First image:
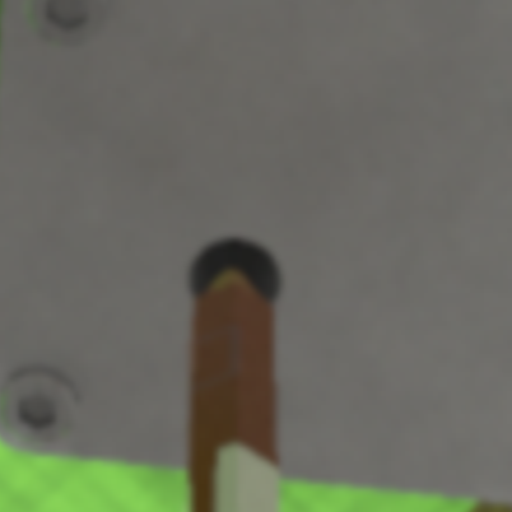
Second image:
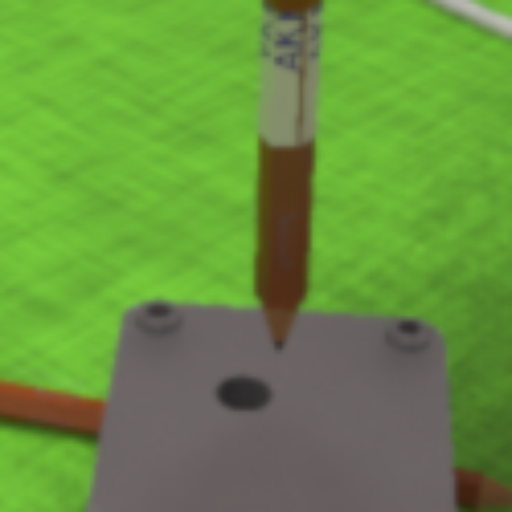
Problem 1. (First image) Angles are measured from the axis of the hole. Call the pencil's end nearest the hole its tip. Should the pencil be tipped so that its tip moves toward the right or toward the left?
Its tip should move toward the right.
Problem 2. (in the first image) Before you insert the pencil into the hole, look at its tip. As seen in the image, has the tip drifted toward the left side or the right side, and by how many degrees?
The left side, 2 degrees
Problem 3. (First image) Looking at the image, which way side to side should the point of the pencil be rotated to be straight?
Right
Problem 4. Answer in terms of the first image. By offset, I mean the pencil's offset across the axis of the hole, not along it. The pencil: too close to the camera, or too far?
Too close
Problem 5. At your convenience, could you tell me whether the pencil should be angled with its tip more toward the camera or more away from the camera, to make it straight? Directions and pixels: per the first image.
Away
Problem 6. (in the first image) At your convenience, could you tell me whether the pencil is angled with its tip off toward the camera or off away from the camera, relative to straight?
Toward
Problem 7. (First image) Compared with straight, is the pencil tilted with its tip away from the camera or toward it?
It's tilted with its tip toward the camera.
